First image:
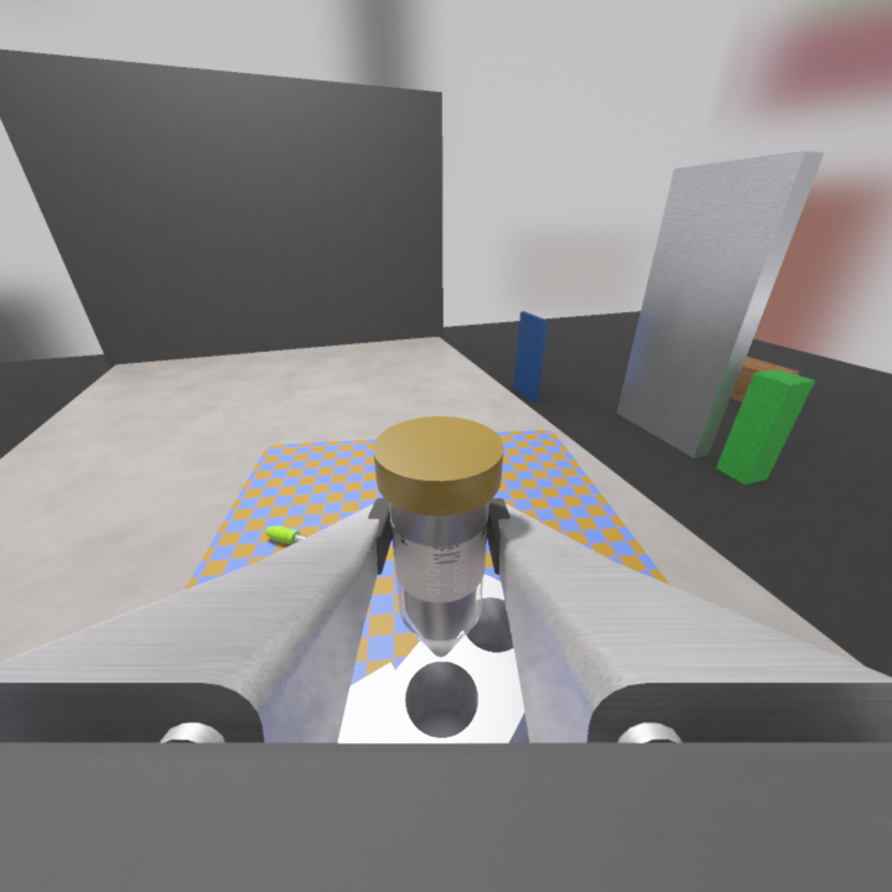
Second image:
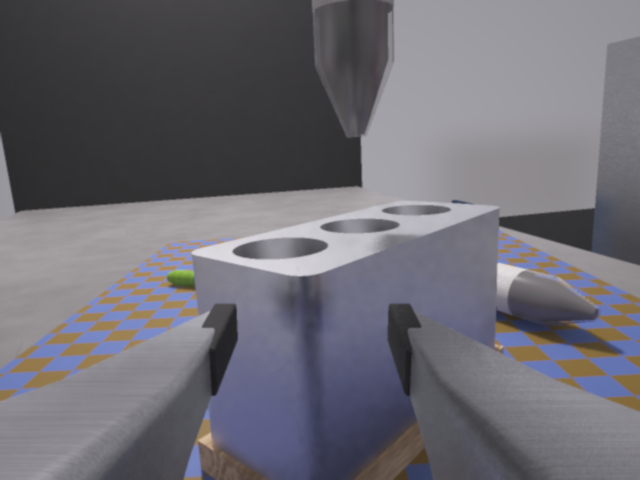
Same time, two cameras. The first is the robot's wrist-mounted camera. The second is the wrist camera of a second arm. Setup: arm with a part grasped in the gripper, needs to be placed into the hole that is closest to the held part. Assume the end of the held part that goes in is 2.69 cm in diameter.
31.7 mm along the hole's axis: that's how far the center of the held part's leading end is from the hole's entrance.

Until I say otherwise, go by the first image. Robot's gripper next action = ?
It's lined up and straight, so guide it straight in.
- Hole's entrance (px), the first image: (441, 696)
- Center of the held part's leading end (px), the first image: (440, 648)
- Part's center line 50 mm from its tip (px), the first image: (439, 542)
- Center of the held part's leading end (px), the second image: (356, 136)
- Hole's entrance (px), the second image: (359, 225)
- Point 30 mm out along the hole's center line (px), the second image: (357, 141)
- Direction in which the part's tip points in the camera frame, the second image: [0.05, 0.98, 0.21]
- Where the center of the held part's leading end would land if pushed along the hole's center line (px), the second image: (359, 225)
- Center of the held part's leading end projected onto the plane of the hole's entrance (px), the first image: (441, 698)
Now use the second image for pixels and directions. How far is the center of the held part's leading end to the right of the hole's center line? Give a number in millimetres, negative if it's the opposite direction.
0
